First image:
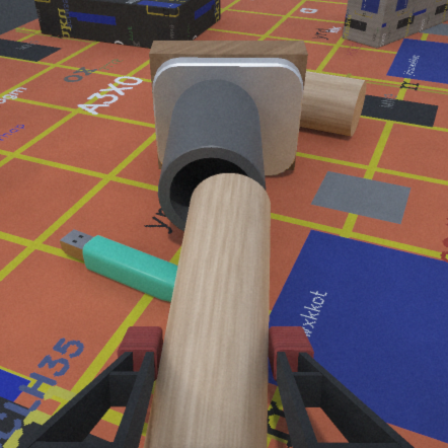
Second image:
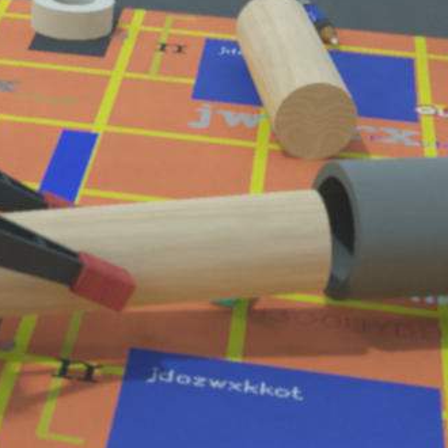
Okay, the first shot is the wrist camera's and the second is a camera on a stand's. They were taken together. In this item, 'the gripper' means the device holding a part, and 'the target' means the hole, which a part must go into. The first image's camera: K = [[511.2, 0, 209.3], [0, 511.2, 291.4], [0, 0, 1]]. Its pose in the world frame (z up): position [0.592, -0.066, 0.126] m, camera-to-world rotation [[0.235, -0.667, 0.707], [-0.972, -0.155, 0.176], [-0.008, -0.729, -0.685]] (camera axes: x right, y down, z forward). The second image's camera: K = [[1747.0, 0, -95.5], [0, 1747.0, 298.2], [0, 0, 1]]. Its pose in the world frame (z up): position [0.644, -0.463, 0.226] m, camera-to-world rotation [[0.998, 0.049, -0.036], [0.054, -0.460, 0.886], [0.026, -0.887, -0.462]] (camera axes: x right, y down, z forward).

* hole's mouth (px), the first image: [211, 196]
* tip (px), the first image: [230, 207]
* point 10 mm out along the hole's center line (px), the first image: [210, 212]
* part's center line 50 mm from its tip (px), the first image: [218, 320]
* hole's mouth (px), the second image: [332, 231]
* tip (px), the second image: [315, 241]
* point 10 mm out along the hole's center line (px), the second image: [297, 232]
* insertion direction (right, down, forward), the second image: [0.99, -0.05, 0.15]
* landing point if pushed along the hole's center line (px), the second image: [341, 239]
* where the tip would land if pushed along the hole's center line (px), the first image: [230, 195]

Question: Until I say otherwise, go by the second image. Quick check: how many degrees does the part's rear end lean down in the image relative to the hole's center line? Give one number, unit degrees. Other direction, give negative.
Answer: 2.0

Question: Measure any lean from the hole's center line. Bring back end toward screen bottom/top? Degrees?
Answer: Toward screen top, 2.0°

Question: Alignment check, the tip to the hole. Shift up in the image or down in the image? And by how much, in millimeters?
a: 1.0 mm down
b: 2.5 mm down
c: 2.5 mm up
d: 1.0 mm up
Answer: c

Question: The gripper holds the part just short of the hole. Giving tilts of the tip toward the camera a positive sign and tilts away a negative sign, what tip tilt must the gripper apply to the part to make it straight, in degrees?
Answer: -4.9°

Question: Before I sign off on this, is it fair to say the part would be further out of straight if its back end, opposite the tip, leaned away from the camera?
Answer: Yes

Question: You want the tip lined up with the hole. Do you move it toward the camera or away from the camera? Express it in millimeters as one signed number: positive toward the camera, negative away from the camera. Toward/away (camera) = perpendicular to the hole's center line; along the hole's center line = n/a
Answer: -6.0

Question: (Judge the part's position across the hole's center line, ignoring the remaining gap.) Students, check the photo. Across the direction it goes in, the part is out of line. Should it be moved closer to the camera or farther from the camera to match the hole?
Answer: Farther

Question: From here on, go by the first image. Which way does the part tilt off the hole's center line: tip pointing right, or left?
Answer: right

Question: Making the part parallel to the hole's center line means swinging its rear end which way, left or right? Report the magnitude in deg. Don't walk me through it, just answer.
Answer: right, 3.4°
